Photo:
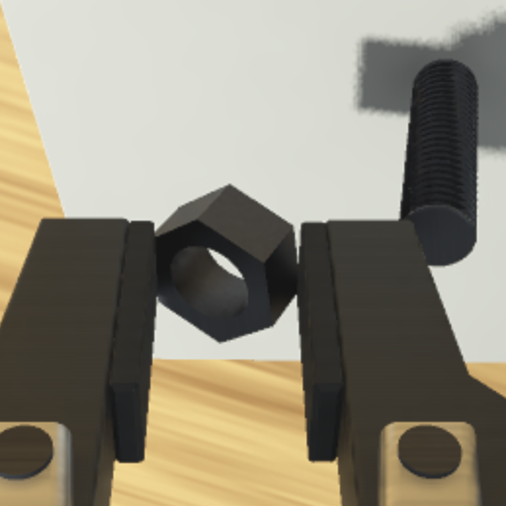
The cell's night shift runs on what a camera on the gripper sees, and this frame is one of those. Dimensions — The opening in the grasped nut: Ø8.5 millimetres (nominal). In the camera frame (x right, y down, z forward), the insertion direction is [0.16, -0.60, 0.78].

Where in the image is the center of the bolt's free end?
(436, 238)

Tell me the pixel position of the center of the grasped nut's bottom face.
(241, 245)

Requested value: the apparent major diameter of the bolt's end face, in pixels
77 px

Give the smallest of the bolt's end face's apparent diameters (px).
60 px

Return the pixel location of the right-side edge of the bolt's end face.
(474, 244)

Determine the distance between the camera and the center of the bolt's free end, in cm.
11.0 cm

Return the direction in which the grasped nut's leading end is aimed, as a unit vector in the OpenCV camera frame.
[0.44, -0.54, 0.72]

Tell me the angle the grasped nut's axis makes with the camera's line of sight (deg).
45.1°

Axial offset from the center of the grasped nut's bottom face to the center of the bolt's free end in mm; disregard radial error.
3 mm

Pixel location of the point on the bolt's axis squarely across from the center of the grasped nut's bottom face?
(435, 259)

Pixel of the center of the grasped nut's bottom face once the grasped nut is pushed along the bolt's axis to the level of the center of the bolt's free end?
(247, 224)

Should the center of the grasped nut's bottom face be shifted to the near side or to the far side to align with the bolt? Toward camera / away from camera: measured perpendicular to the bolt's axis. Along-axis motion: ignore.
Near side

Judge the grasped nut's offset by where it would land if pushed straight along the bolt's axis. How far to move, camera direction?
2 mm toward the camera.

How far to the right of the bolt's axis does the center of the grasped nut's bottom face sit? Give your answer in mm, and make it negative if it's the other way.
-19

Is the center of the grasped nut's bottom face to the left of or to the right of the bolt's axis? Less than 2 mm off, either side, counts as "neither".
Left

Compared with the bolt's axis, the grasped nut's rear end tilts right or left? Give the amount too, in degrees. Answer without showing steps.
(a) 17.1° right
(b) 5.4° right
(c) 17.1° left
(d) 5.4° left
c

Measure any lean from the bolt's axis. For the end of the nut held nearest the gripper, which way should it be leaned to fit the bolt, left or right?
right
